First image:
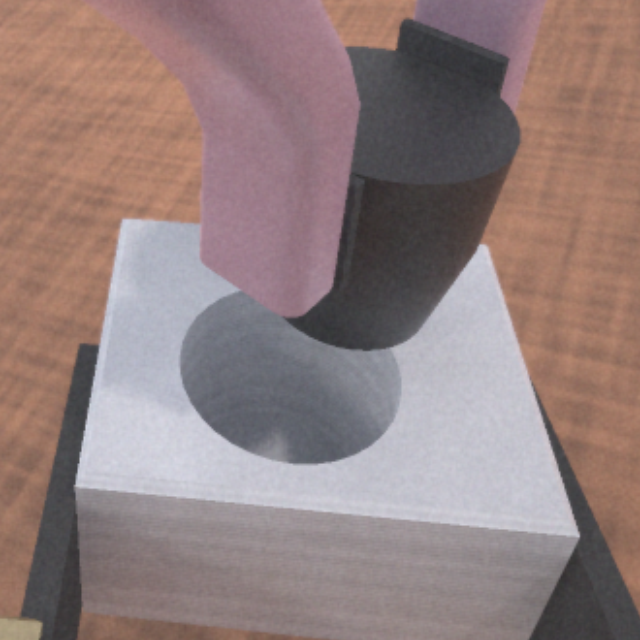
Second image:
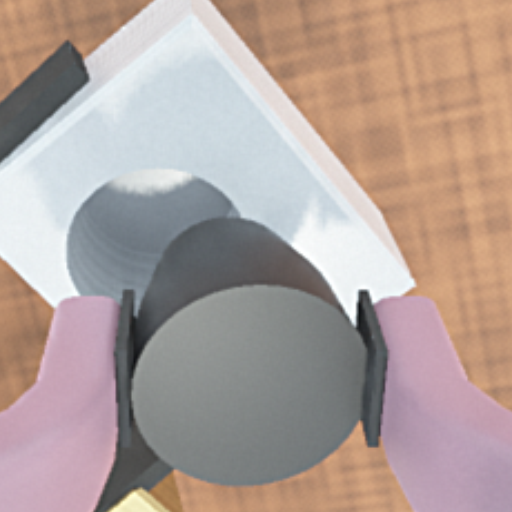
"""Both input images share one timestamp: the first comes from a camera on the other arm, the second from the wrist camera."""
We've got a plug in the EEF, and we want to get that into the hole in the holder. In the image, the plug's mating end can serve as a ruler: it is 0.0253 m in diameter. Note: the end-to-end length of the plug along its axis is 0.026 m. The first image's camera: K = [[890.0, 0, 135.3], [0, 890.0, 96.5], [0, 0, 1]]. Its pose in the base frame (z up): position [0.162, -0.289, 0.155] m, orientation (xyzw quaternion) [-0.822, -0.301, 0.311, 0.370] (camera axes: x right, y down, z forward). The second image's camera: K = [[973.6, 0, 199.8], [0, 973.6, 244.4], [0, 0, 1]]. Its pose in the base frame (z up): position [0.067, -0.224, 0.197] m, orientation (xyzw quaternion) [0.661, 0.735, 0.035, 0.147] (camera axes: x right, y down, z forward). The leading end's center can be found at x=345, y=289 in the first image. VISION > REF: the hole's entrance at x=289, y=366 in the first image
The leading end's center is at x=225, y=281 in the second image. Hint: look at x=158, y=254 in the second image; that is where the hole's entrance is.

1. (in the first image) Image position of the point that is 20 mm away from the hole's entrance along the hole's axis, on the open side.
x=307, y=240

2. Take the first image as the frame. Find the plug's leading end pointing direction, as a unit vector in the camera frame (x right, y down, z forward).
[-0.04, 0.85, 0.52]

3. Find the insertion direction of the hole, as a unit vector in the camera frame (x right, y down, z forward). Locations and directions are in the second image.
[-0.04, -0.44, 0.90]

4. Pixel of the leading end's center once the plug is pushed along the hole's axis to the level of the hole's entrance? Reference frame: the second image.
x=222, y=258

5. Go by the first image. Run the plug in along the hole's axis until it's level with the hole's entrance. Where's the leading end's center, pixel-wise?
x=338, y=328

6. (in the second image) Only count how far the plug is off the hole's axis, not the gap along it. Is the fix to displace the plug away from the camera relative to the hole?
No

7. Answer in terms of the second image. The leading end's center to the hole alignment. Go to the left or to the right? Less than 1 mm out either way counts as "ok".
left
